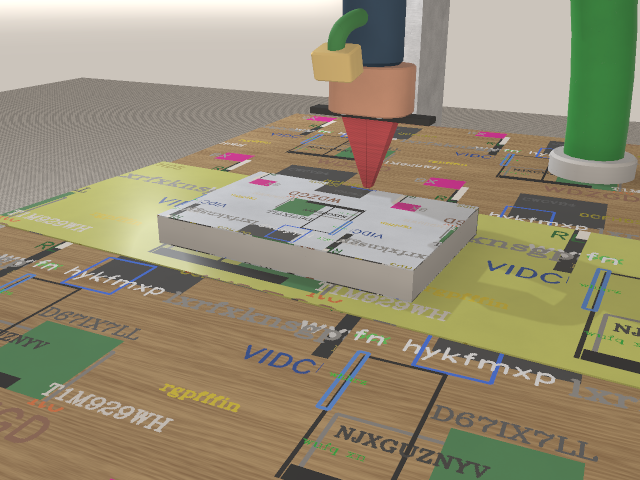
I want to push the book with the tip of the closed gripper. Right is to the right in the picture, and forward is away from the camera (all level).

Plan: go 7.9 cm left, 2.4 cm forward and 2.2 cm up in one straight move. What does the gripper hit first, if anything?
Nothing
